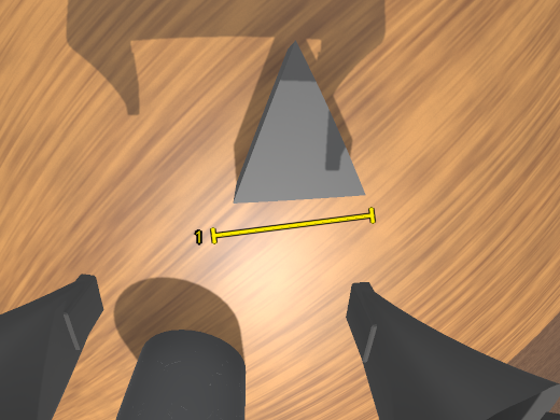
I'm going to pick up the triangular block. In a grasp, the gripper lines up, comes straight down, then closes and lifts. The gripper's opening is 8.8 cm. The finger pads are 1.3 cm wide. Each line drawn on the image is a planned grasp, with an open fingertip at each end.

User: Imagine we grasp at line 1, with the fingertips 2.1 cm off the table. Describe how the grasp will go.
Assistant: The fingers miss it, and close on air.
